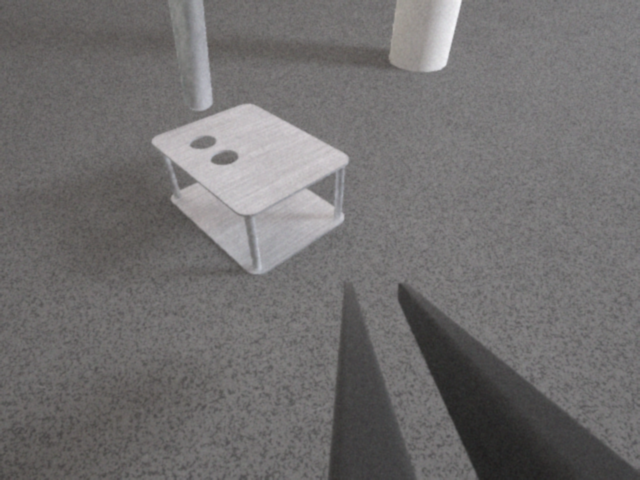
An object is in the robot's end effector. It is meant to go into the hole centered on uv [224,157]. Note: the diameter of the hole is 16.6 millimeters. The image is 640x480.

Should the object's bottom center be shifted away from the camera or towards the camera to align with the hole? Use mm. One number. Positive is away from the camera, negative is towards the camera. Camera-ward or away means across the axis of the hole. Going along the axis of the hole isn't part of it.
-17.2
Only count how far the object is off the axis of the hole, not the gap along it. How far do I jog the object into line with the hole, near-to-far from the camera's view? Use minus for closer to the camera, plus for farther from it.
-17.2 mm
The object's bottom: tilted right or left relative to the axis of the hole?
Left
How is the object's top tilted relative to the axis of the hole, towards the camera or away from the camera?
Towards
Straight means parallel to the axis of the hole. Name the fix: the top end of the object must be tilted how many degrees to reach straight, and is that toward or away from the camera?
8 degrees away from the camera
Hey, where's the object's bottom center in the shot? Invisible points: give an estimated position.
(199, 105)
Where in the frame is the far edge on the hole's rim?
(222, 150)
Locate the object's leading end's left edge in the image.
(188, 105)
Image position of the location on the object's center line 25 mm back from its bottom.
(193, 61)
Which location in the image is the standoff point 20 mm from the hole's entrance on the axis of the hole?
(218, 125)
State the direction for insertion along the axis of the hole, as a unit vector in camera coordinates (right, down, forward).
[-0.01, 0.71, 0.70]
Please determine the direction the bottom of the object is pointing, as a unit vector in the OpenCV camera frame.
[-0.13, 0.63, 0.77]
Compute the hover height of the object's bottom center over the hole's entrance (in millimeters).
24.9
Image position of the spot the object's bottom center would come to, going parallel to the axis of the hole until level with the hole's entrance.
(207, 144)
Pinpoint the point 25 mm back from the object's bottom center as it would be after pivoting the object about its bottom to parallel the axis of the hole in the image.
(188, 58)
